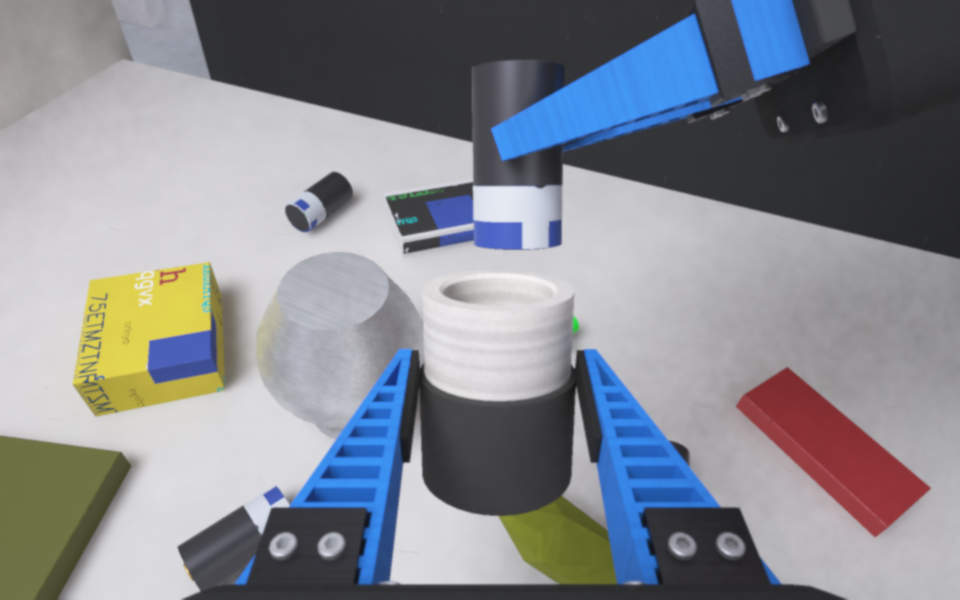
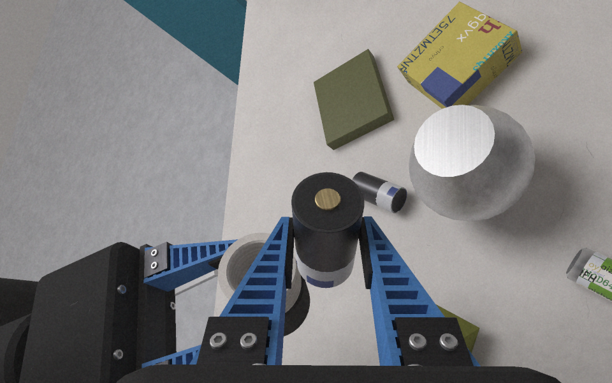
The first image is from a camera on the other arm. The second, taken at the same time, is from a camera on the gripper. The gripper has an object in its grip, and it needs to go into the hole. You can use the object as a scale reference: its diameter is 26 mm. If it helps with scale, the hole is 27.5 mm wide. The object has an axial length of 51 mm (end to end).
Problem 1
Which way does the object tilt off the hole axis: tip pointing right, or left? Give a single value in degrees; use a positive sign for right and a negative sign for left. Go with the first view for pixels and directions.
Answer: 1

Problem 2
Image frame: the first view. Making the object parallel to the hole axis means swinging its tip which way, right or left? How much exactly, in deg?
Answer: left, 1°

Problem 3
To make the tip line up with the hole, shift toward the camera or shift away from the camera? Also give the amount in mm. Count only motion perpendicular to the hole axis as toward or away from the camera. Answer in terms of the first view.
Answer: toward, 32.5 mm

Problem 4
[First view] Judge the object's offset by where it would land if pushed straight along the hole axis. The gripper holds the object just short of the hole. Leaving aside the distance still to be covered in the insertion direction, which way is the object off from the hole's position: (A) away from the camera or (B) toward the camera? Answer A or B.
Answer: A

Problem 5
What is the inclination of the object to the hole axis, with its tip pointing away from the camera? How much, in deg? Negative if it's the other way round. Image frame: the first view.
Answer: -5

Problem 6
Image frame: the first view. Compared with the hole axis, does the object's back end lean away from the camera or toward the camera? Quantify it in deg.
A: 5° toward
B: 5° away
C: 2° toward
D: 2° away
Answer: B

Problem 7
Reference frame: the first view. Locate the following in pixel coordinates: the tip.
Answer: (517, 245)

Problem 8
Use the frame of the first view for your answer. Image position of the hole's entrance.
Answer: (498, 288)

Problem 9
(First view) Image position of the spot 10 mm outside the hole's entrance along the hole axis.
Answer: (498, 248)

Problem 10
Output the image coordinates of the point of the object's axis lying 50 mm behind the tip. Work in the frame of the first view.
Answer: (517, 67)

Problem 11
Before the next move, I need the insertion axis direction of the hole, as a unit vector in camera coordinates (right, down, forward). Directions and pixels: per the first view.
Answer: [0.00, 0.96, 0.29]

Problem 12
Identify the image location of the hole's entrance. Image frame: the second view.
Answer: (256, 268)

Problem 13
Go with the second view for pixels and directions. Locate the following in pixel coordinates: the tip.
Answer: (325, 261)

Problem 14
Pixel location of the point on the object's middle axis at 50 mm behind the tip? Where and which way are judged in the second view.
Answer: (327, 200)

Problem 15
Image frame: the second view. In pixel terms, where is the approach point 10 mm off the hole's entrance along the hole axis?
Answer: (251, 259)

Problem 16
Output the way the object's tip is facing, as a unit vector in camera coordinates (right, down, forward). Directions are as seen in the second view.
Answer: [0.02, 0.58, 0.82]

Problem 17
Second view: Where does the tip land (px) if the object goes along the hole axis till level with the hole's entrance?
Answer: (325, 264)

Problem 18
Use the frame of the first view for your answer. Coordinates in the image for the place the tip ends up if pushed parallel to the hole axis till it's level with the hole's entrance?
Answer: (517, 258)
